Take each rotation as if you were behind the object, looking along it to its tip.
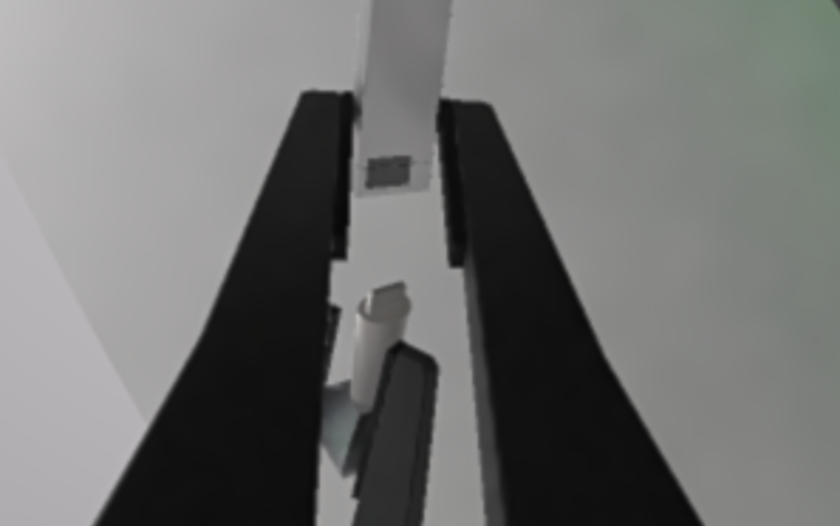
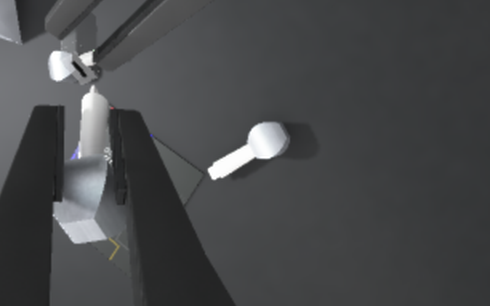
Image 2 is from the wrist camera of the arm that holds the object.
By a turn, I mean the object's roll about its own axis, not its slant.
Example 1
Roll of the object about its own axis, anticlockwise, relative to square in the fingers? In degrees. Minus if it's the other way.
26

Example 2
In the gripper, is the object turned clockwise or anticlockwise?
Anticlockwise
